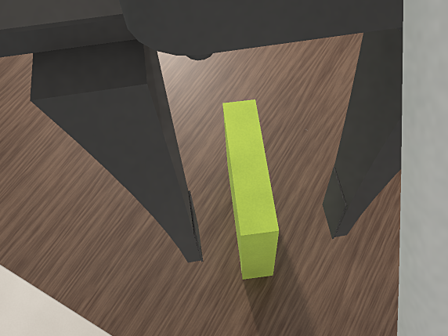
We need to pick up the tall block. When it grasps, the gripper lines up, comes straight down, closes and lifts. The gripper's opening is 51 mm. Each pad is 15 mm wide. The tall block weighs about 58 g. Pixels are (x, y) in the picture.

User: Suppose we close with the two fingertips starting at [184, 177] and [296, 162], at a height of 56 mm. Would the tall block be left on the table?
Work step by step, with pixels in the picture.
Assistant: Way in: clear.
The fingers overlap it by 4 mm from their tips.
Width at the pads: 15 mm
Once gripped, the pads press on it head-on.
Weight: about 58 g
Center of mass: [248, 192], 1 mm horizontally from the middle of where it's gripped
The pads can hold that.
Answer: No.
